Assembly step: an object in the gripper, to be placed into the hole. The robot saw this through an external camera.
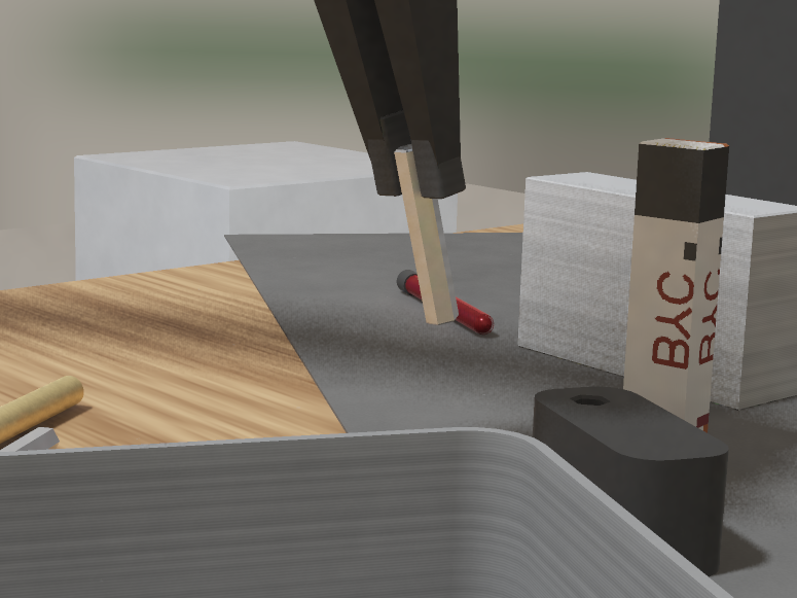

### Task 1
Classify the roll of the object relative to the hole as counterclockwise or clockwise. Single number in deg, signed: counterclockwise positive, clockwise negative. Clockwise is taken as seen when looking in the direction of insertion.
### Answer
23
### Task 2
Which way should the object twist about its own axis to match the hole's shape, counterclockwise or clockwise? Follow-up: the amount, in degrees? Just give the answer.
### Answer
clockwise, 23°
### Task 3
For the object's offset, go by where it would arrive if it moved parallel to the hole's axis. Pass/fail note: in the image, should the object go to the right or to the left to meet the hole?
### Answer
To the right
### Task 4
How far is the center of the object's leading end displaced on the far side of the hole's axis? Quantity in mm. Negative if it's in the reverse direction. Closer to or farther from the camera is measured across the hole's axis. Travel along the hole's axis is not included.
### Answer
-12.8
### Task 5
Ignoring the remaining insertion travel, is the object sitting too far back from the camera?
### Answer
No.
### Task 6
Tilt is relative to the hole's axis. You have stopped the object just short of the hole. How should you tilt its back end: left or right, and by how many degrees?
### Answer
Right, 12°
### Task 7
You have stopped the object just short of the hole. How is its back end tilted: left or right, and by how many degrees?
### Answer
Left, 12°
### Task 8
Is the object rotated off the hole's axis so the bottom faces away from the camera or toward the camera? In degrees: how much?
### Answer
away, 5°
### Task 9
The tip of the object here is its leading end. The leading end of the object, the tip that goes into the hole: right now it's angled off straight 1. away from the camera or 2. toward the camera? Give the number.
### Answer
1
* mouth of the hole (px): (590, 400)
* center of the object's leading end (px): (442, 320)
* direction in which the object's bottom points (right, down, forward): [0.18, 0.94, 0.28]
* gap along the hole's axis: 21.6 mm
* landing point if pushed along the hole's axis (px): (439, 405)
